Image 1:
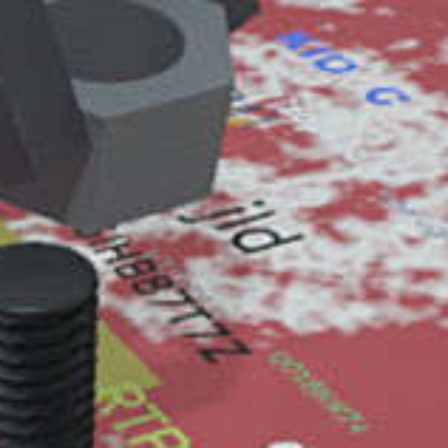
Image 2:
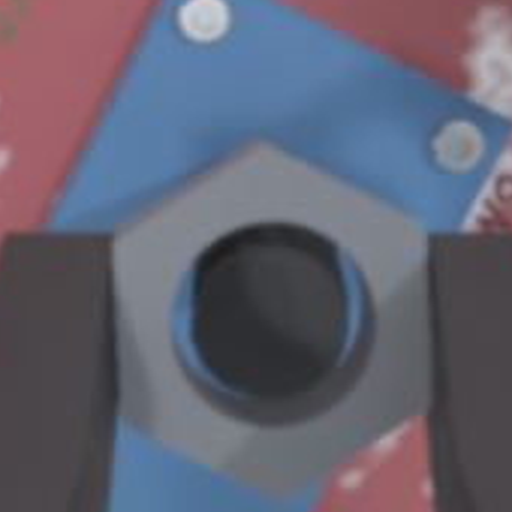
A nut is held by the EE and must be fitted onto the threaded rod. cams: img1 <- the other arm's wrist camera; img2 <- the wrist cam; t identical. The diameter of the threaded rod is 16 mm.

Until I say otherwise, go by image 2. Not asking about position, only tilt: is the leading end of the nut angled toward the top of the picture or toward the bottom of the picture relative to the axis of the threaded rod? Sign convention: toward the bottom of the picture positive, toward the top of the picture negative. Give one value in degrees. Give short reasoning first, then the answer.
Leading end at (265, 304)
10 mm back along its center line: (271, 318)
If it were straight, that would be at (267, 335)
The difference has a component of 16.1 px toward the top of the picture
At about 11.64 px/mm, that's 16.1 / 11.64 = 1.4 mm
Its tail end leans asin(1.4 / 10) = 8° that way, so its leading end points toward the bottom of the picture
So: 8
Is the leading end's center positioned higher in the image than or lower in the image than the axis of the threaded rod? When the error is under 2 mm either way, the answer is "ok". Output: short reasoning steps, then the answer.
Leading end at (265, 304), threaded rod at (270, 324)
Gap along the axis ≈ 16.1 mm
Pushed straight on, it lands at (262, 260)
Its miss has a component of 64.2 px toward the top of the picture
Scale that way ≈ 10.15 px/mm
Offset = 64.2 / 10.15 = 6.3 mm
So: Higher
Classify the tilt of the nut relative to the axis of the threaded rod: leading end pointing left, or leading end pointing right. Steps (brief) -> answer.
Leading end at (265, 304)
10 mm back along its center line: (271, 318)
If it were straight, that would be at (267, 335)
The difference has a component of 4.3 px right
At about 11.95 px/mm, that's 4.3 / 11.95 = 0.4 mm
Its tail end leans asin(0.4 / 10) = 2° that way, so its leading end points left
So: Left
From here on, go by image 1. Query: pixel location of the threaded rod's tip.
(30, 273)
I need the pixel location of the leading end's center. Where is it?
(84, 154)
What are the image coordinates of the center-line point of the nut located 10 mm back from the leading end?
(96, 70)
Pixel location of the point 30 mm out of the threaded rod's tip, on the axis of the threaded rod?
(30, 20)
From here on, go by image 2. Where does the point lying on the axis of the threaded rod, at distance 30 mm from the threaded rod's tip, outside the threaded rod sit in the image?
(277, 423)
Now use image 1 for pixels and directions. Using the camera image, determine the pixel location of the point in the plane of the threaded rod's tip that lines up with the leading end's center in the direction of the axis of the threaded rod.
(81, 284)
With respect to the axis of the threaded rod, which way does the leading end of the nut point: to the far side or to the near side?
Far side
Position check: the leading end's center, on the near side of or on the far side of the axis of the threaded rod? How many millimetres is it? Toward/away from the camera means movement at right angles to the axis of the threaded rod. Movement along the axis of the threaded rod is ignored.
Near side, 2.6 mm
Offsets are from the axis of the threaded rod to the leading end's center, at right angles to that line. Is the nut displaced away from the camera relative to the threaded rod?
No
